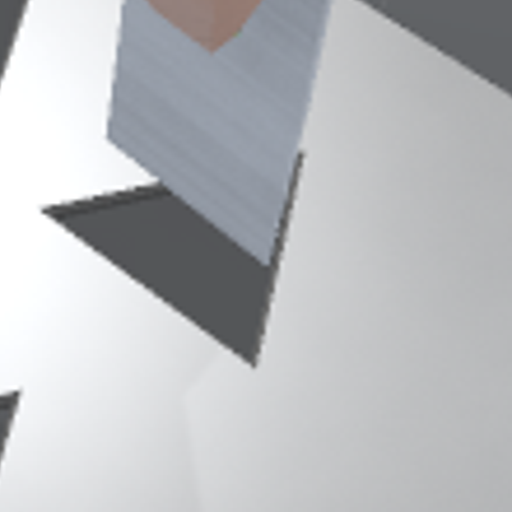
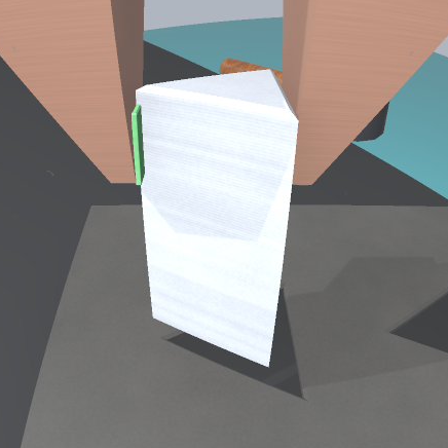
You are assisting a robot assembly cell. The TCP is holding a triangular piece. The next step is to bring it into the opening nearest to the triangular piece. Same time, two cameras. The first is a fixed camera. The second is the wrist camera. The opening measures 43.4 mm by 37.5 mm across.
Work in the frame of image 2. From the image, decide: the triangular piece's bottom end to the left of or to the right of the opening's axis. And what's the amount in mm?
left, 7.6 mm
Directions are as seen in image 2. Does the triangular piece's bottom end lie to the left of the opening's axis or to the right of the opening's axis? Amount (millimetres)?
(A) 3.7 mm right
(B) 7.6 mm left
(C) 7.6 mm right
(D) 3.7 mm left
B
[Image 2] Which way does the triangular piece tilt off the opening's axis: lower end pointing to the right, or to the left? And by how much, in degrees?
0°
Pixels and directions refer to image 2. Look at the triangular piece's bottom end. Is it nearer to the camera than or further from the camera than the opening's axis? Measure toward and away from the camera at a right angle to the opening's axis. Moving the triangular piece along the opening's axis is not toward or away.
nearer
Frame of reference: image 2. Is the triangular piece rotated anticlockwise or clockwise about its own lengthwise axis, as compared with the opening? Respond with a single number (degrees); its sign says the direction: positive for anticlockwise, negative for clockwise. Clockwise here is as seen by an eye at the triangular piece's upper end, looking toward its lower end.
-1
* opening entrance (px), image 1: (199, 240)
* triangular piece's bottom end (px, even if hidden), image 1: (227, 172)
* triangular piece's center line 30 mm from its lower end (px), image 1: (249, 50)
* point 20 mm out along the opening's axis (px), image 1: (207, 159)
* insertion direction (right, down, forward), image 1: [0.00, 0.67, 0.75]
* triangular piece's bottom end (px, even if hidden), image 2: (226, 321)
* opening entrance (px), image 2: (251, 336)
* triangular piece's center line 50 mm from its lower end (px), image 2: (232, 153)
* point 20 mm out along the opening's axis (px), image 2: (256, 288)
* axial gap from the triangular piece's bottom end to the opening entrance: 8.8 mm
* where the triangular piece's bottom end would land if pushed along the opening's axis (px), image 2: (225, 341)
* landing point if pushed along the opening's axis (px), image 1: (223, 208)
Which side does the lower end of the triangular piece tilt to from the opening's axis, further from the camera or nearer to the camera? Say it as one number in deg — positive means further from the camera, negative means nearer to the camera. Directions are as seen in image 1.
+2
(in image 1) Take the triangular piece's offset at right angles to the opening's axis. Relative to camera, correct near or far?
Near
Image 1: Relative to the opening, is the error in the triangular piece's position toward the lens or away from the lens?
Away from the lens
